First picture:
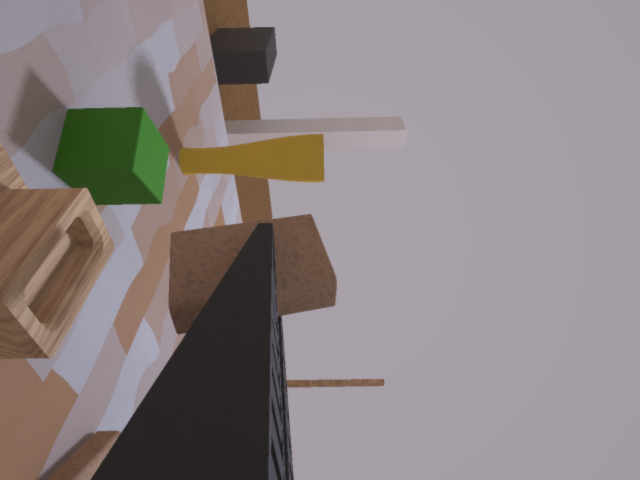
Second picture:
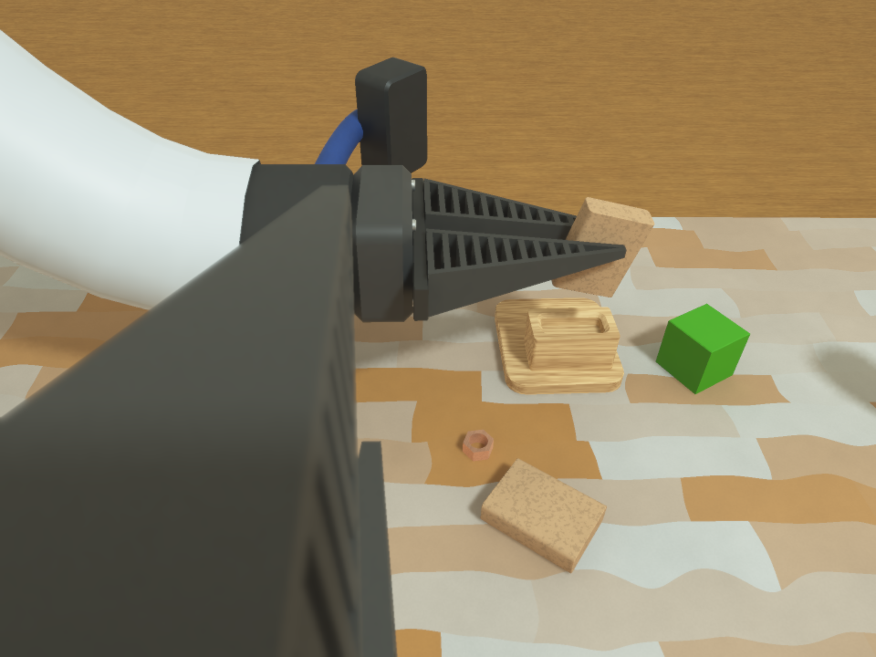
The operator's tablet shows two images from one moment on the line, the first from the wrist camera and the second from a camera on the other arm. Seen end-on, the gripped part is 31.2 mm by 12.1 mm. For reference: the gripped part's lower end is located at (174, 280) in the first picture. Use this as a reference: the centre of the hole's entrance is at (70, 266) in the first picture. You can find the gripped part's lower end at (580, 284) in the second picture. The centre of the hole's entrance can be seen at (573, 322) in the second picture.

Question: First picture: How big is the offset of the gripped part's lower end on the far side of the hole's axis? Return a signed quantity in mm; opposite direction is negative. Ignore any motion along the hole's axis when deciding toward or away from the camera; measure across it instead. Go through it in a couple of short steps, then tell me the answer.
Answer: The first picture: leading end at (174, 280), hole at (70, 266)
The second picture: leading end at (580, 284), hole at (573, 322)
Let g be the gap along the axis, d the offset away from the first picture's camera, and s the offset downward in the first picture
s ≈ 4.3 mm
In the first picture it looks 25.0 mm out along the axis: 0.85 g + 0.53 d - 0.01 s = 25.0
In the second picture it looks 0.3 mm across the axis (right is positive): 0.89 d - 0.46 s = 0.3
Solving: g = 27.9 mm, d = 2.6 mm
Answer: +2.6
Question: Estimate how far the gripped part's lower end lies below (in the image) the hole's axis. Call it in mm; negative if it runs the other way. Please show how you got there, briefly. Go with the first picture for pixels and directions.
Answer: Leading end at (174, 280), hole at (70, 266)
Gap along the axis ≈ 28.0 mm
Pushed straight in, it lands at (75, 282)
Its miss has a component of 15.4 px down in the image
Scale that way ≈ 3.59 px/mm
Offset = 15.4 / 3.59 = 4.3 mm
Answer: +4.3
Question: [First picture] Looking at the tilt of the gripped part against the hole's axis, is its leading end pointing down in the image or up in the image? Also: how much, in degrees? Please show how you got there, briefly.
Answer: Leading end at (174, 280)
30 mm back along its center line: (279, 263)
If it were straight, that would be at (280, 278)
The difference has a component of 14.4 px up in the image
At about 3.48 px/mm, that's 14.4 / 3.48 = 4.1 mm
Its rear end leans asin(4.1 / 30) = 8° that way, so its leading end points down in the image
Answer: Down, 8°
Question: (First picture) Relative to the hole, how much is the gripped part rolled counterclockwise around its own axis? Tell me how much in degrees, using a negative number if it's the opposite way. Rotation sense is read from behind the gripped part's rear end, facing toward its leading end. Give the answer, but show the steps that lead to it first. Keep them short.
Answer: Across its leading end, its midline runs from (169, 264) to (178, 294)
Matched to the hole, that would run from (169, 264) to (178, 294)
So it's rolled about 0°
Answer: 0
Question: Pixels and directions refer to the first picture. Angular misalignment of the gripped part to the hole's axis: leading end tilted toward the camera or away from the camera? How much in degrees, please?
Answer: Toward, 12°
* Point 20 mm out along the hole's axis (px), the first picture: (141, 265)
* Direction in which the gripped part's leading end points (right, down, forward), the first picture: [-0.97, 0.14, -0.20]
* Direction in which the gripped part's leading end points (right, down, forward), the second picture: [-0.25, 0.71, 0.66]
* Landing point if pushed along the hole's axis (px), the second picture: (572, 328)
